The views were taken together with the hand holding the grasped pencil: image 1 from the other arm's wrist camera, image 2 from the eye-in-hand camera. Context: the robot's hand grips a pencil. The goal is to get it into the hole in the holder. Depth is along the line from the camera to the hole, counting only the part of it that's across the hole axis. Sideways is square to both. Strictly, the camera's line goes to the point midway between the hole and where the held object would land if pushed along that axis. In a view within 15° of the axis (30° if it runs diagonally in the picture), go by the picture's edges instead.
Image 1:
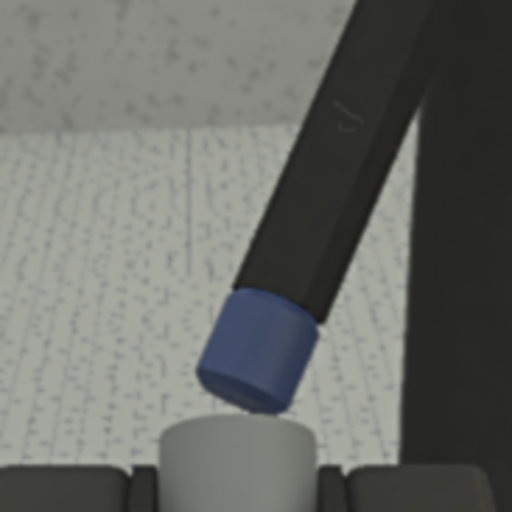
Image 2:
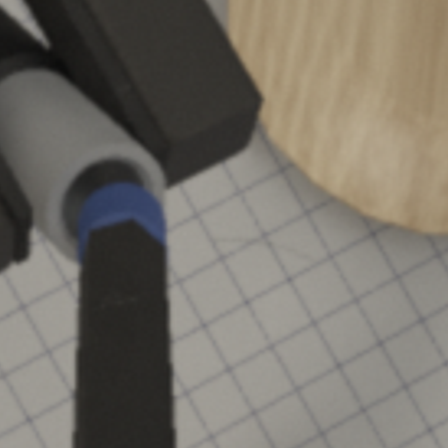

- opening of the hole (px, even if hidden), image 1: [237, 440]
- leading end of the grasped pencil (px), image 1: [237, 400]
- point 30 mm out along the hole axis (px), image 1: [237, 151]
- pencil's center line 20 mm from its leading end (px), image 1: [319, 209]
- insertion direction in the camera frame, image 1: [0.00, 0.96, -0.27]
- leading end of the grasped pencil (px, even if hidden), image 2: [122, 221]
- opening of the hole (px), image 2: [106, 206]
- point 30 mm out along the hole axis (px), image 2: [231, 327]
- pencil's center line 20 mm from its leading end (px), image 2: [122, 302]
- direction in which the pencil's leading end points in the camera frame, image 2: [0.01, -0.60, 0.80]
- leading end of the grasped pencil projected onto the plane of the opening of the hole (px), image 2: [107, 206]
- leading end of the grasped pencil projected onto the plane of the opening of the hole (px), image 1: [237, 440]

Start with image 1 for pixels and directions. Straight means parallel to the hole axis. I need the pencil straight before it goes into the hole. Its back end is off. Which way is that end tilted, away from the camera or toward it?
Toward the camera.

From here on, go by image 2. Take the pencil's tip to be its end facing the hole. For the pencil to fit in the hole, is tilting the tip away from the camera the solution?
No

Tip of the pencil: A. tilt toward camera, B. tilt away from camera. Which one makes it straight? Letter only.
A
